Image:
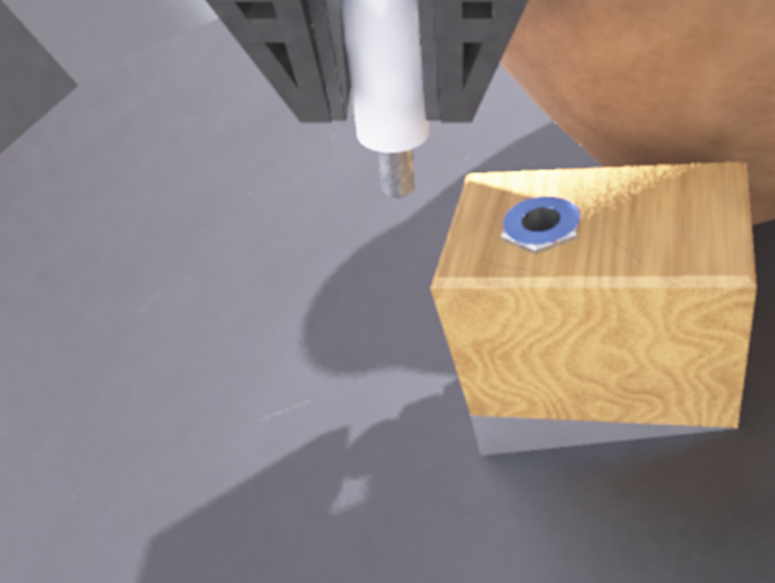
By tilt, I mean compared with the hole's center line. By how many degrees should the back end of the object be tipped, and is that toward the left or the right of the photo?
11°, toward the left.
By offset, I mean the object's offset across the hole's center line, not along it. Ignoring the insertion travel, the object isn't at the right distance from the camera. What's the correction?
Bring it closer to the camera.
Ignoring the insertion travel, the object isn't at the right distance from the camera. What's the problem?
It's too far from the camera.
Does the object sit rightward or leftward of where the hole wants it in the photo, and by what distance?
Leftward, 21 mm
